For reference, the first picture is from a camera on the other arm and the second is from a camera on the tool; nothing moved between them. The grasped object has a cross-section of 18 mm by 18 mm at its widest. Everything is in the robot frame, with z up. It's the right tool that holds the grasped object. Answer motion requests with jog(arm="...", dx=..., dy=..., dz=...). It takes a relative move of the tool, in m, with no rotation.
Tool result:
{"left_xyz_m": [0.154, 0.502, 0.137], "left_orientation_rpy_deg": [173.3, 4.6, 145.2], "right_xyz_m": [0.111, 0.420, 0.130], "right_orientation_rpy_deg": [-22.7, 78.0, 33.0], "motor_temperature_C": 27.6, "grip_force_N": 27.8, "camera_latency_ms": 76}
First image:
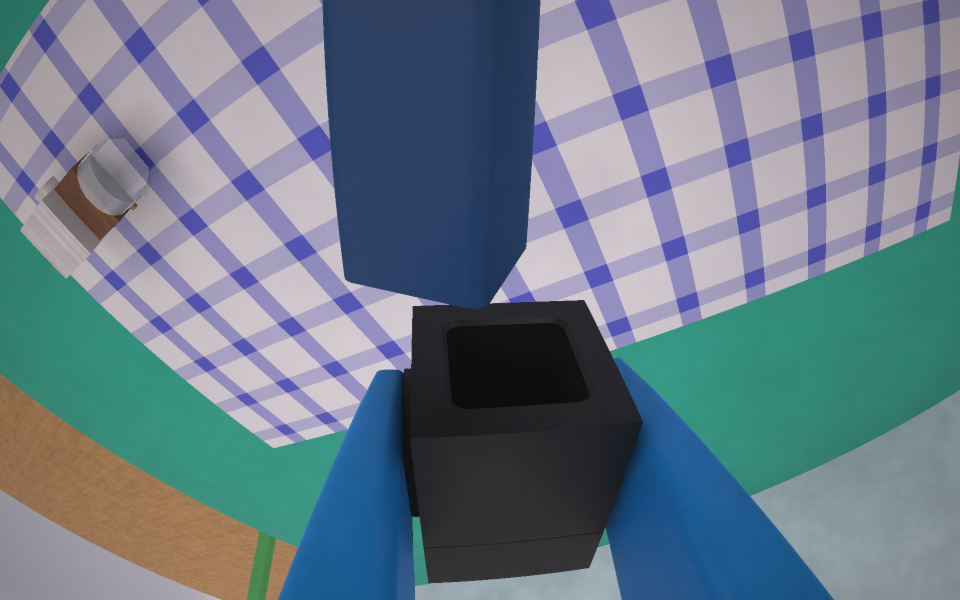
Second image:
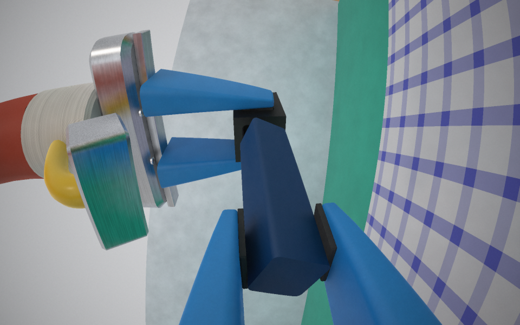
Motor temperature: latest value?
27.6 C
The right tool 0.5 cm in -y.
jog(arm="right", dx=0.000, dy=-0.005, dz=0.000)
